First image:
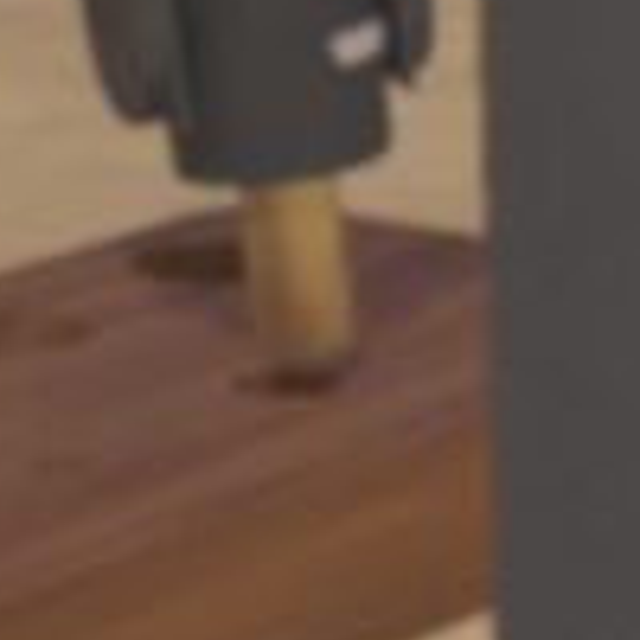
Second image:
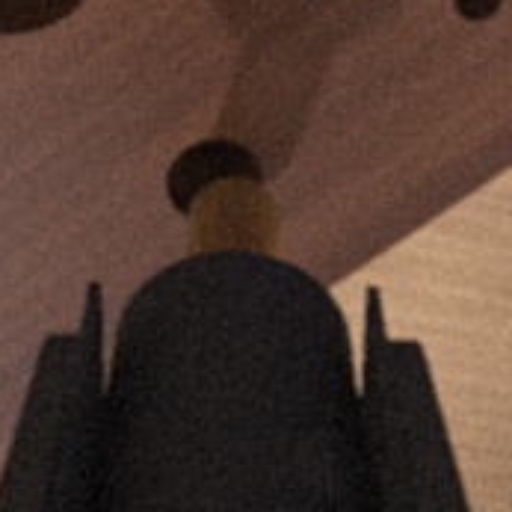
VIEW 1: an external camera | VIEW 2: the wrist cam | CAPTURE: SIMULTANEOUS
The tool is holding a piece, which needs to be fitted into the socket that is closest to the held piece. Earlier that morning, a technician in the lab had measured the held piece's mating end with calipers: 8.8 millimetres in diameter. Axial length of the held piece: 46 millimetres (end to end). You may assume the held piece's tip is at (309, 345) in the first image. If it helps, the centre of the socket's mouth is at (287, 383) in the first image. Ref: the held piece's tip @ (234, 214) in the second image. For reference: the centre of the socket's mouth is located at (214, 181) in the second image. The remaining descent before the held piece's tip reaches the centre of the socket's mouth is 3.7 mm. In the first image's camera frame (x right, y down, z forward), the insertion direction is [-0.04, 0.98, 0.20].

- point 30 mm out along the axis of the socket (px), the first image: (288, 56)
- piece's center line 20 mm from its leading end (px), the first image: (280, 130)
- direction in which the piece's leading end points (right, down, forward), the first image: [0.09, 0.97, 0.24]
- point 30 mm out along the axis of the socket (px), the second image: (256, 434)
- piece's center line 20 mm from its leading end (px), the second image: (232, 375)
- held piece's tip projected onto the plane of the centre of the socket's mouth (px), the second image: (230, 190)
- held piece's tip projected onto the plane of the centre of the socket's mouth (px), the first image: (309, 385)
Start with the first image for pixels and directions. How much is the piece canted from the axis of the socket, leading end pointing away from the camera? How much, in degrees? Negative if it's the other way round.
+1
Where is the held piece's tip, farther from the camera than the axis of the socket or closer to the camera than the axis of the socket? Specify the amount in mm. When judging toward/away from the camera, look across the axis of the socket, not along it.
0.7 mm closer
